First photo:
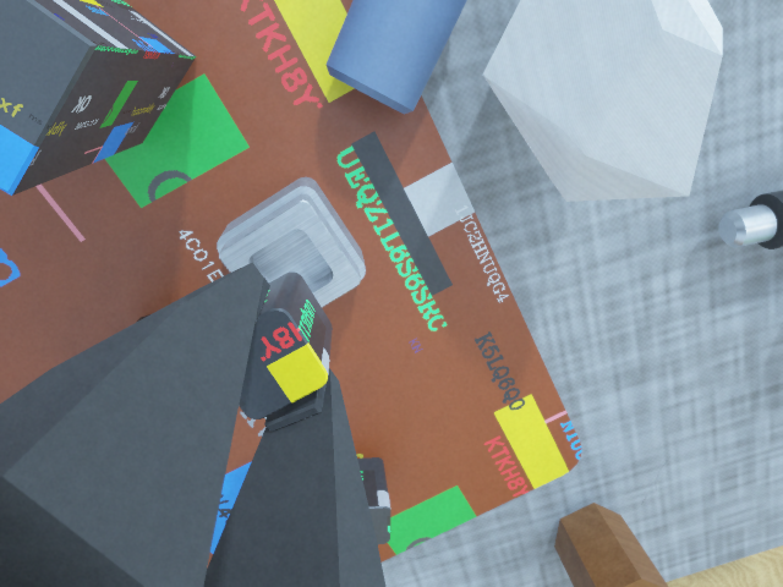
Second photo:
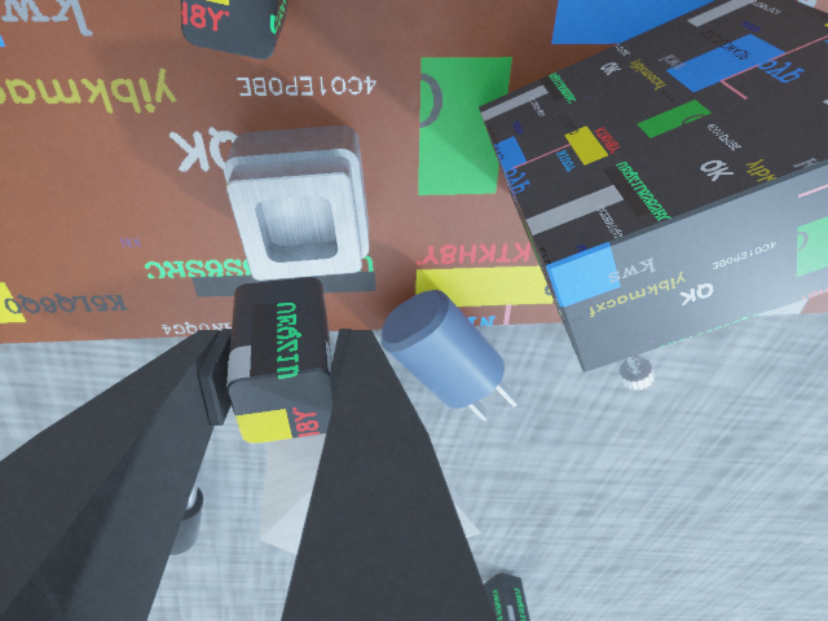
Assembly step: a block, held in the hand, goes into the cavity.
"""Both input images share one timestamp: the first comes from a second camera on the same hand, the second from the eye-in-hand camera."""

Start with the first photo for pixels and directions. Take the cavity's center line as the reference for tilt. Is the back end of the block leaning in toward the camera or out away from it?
toward
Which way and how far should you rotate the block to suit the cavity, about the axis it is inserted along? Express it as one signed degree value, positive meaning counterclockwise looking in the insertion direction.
+3°
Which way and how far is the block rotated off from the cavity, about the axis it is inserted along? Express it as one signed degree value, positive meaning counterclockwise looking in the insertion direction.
-3°
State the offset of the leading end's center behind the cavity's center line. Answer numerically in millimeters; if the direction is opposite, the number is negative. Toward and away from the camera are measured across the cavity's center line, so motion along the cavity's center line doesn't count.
0.4
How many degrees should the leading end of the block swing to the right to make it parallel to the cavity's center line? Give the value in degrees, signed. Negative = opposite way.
-4
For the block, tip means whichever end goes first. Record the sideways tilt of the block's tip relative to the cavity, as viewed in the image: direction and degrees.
Right, 4°
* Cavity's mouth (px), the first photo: (291, 269)
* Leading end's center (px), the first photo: (283, 318)
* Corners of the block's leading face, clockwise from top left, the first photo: (229, 304), (296, 267), (336, 331), (271, 366)
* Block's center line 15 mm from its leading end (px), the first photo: (274, 343)
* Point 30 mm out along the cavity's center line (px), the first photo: (284, 313)
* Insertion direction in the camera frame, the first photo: [-0.12, -0.38, 0.92]
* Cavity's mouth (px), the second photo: (297, 230)
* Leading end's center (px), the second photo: (283, 312)
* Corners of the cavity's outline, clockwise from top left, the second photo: (252, 200), (329, 194), (339, 257), (268, 263)
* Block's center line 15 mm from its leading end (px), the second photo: (284, 363)
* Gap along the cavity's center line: 31.8 mm
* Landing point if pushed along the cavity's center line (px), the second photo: (296, 230)
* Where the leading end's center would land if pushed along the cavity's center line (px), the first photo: (291, 270)
